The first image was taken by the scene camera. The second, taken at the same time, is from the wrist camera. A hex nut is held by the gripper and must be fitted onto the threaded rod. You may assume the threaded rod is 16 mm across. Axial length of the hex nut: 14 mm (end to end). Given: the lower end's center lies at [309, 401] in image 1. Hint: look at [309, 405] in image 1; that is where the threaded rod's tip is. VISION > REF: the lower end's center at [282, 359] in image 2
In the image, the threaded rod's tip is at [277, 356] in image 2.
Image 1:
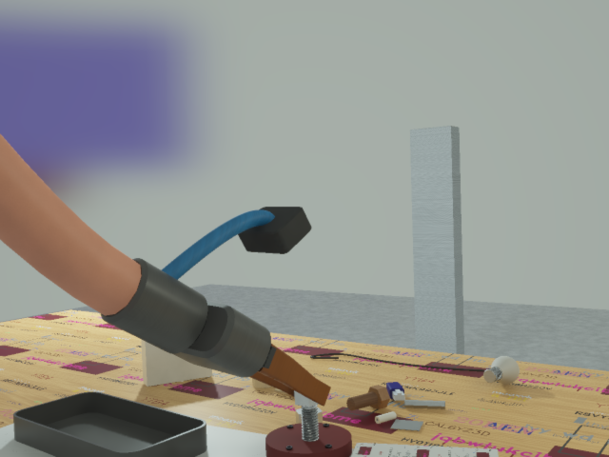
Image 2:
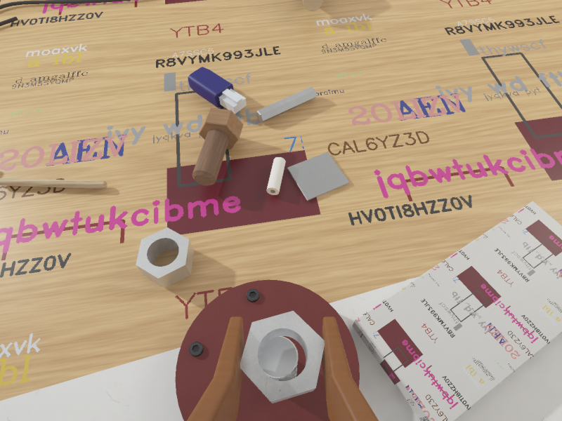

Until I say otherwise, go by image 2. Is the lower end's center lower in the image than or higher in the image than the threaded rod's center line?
Lower
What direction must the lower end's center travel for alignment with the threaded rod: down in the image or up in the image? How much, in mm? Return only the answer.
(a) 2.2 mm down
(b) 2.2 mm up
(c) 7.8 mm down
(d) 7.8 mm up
b
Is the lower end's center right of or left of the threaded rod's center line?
Right
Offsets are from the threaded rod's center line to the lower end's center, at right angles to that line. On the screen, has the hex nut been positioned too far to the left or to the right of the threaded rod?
It has been positioned too far to the right.
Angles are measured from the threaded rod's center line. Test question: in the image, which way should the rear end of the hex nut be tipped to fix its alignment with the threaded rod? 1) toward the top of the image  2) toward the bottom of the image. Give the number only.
1
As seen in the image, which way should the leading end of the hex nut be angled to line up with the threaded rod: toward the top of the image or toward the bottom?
bottom
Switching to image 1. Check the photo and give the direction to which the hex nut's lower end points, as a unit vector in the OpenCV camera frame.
[0.07, 0.99, 0.10]
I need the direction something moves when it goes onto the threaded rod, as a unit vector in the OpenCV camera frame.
[0.03, 1.00, 0.05]
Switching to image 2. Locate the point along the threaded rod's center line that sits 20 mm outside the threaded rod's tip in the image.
[276, 343]
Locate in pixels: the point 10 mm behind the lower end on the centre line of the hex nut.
[282, 355]
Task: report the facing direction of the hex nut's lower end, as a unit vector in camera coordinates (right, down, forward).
[0.00, 0.47, 0.88]
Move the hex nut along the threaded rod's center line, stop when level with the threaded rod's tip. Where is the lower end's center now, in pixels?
[282, 362]
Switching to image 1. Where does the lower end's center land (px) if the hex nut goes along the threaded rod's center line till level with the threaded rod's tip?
[309, 406]
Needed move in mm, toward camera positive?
-3.0 mm
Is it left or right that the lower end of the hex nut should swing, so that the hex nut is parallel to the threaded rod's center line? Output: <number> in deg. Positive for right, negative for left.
-2.2
